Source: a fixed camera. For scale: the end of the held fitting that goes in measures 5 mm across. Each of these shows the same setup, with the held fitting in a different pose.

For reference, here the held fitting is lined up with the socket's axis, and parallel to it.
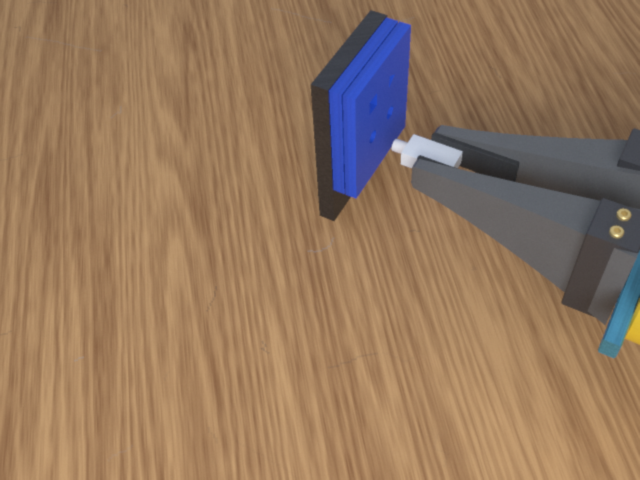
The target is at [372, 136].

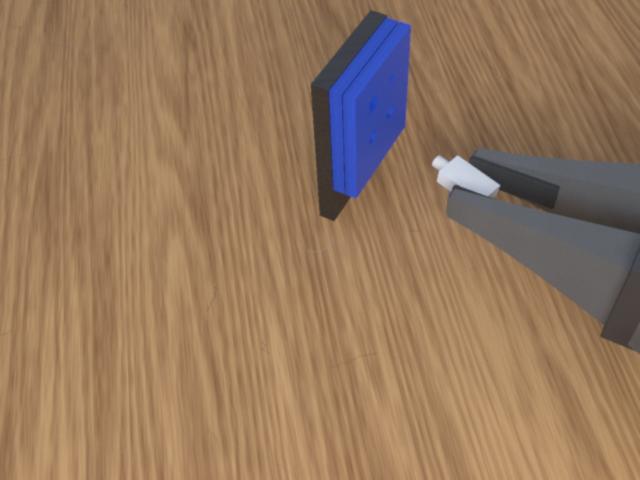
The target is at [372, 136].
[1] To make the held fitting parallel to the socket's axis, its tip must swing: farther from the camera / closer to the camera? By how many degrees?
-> 6° closer
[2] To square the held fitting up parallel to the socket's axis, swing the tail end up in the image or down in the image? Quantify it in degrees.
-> 15° up
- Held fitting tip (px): [436, 160]
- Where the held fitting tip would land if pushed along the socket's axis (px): [375, 138]
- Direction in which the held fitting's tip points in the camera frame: [-0.72, -0.59, 0.38]

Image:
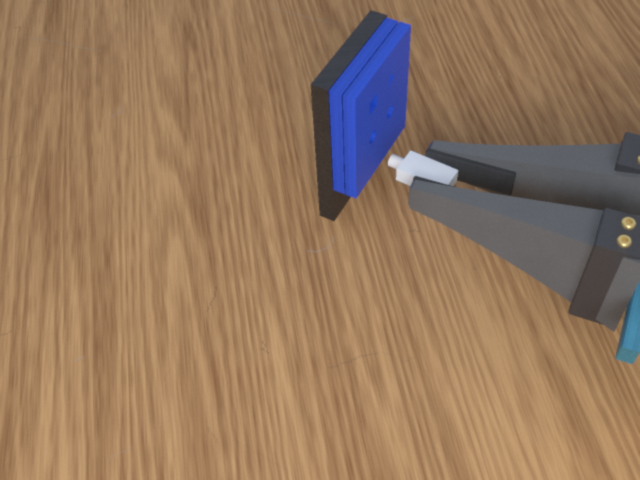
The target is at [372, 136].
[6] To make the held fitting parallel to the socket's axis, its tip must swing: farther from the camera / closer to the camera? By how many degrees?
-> 2° closer
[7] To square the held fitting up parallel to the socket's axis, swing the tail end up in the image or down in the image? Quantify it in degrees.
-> 3° up
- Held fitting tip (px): [390, 159]
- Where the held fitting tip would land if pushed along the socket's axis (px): [366, 151]
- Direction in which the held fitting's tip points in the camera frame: [-0.84, -0.41, 0.35]

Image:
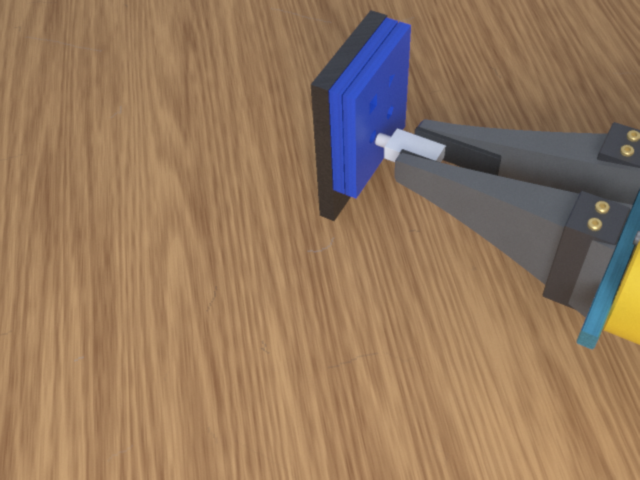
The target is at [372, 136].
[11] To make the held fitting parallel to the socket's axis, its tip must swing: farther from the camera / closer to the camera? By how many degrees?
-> 0°
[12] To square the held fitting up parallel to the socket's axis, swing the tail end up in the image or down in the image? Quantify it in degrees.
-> 0°
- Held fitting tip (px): [378, 138]
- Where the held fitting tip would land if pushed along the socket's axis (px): [372, 136]
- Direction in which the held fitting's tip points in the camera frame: [-0.87, -0.37, 0.33]

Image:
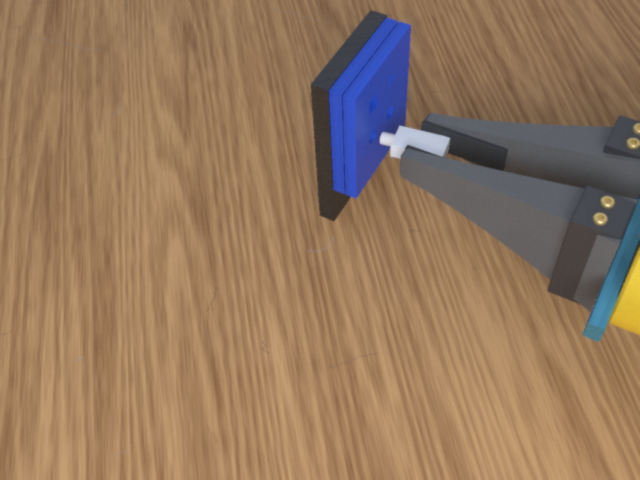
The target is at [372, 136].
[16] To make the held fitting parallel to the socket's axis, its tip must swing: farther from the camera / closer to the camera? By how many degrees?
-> 5° farther
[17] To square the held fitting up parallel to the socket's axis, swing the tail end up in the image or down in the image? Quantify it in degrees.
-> 6° down
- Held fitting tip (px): [381, 137]
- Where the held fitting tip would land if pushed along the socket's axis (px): [374, 135]
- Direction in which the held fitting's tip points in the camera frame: [-0.93, -0.26, 0.26]

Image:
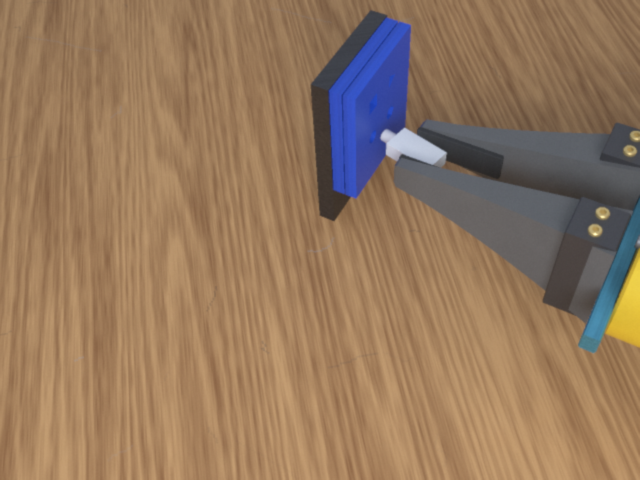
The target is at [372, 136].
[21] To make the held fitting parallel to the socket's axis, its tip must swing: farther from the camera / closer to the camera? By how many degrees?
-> 9° closer
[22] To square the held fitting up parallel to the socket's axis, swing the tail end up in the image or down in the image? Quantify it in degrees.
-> 10° up
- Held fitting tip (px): [384, 134]
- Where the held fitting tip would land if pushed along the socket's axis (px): [376, 131]
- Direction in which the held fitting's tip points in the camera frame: [-0.73, -0.52, 0.43]

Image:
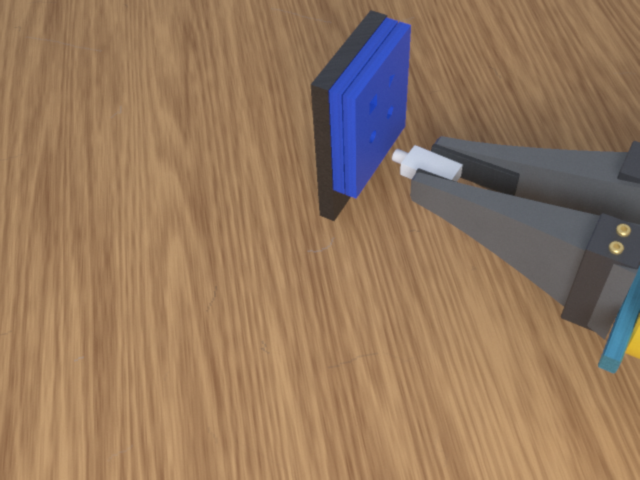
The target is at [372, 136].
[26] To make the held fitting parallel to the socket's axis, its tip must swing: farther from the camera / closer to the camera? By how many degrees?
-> 3° closer
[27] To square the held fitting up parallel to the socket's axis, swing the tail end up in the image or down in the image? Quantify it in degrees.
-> 3° up
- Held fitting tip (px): [395, 154]
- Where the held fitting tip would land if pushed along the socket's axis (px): [369, 145]
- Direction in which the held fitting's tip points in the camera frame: [-0.84, -0.40, 0.36]

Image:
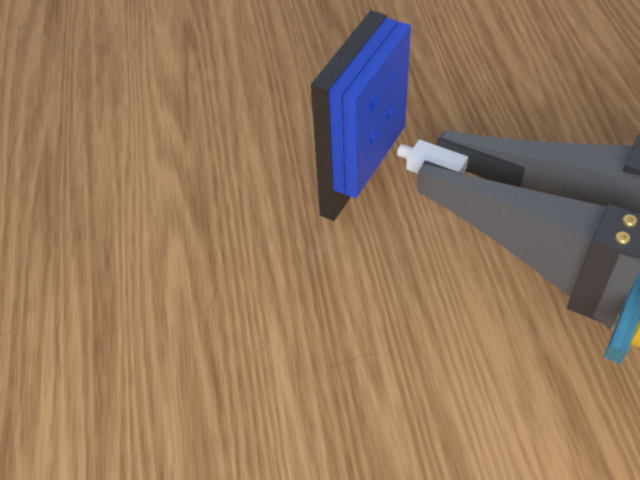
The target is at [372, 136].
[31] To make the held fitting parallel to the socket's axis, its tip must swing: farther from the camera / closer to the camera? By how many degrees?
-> 0°
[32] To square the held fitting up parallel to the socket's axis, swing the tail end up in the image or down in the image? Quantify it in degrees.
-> 0°
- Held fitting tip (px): [399, 149]
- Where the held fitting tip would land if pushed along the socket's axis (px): [372, 140]
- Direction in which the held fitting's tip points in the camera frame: [-0.87, -0.36, 0.32]
